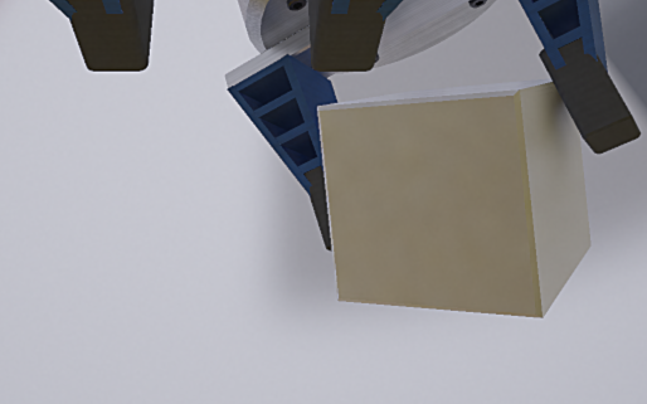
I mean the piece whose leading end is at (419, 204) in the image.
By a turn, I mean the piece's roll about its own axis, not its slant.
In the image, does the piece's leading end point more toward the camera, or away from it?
Toward
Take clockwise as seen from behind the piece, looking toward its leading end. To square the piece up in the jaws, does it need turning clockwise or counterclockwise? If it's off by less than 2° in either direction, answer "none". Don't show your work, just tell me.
Clockwise
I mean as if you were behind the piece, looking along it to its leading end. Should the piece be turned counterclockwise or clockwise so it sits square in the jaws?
Clockwise
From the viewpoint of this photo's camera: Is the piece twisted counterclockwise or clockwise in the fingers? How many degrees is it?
Clockwise, 22°
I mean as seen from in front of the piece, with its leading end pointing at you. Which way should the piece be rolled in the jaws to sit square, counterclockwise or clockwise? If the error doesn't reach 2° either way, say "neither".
Counterclockwise
